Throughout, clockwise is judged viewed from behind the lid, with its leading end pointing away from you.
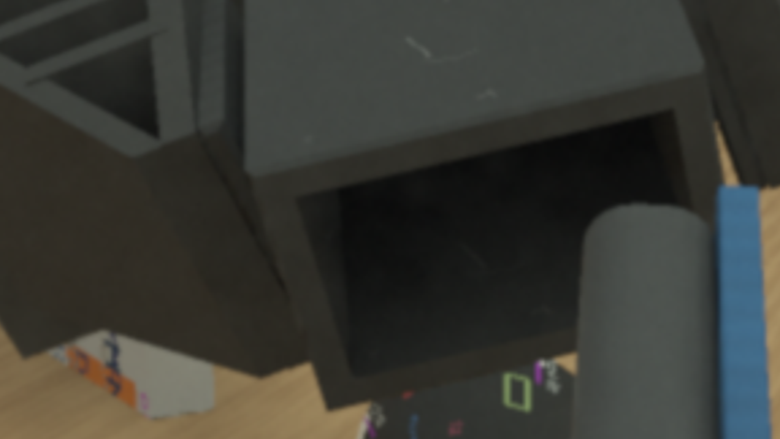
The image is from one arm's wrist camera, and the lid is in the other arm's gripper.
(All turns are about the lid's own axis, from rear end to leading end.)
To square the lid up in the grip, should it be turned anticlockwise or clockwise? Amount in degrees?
9 degrees clockwise
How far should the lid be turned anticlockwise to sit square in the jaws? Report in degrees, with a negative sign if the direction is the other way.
-9
